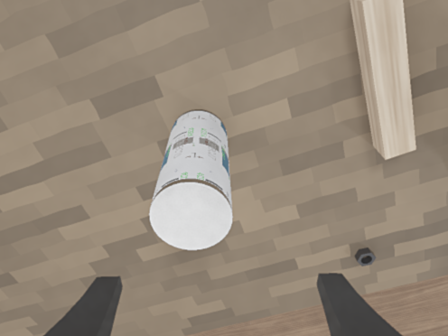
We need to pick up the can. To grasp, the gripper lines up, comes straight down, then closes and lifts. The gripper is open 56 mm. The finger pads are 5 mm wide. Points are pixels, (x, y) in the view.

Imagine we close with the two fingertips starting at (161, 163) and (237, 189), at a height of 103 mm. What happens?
It's held firmly, and lifts cleanly.
